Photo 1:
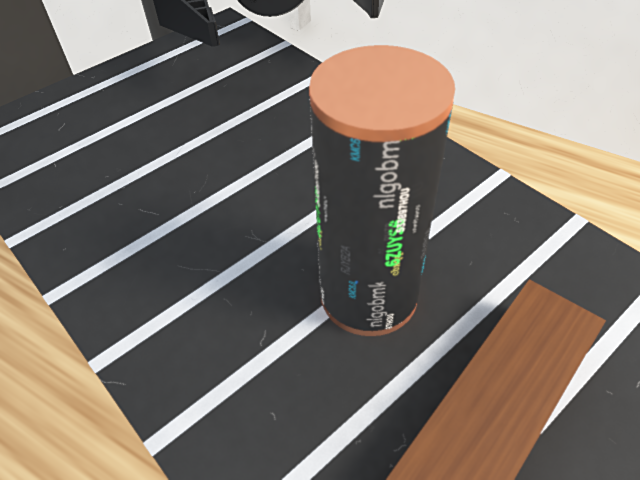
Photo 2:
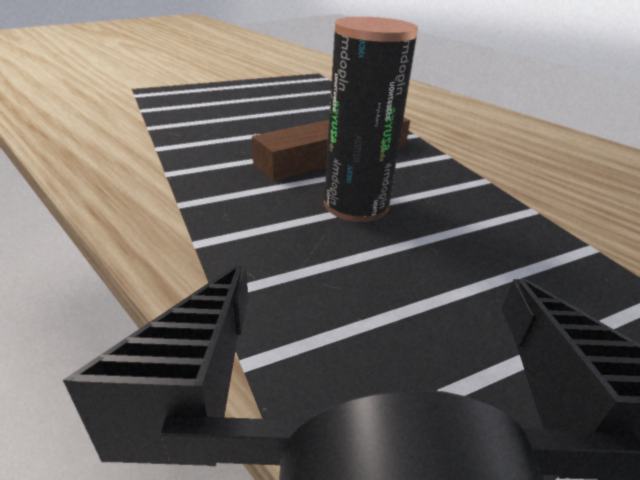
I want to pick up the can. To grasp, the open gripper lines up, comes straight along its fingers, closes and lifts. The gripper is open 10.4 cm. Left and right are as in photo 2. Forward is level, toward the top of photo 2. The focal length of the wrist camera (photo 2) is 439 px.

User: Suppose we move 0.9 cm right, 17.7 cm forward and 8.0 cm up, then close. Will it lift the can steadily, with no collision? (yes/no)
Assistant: no
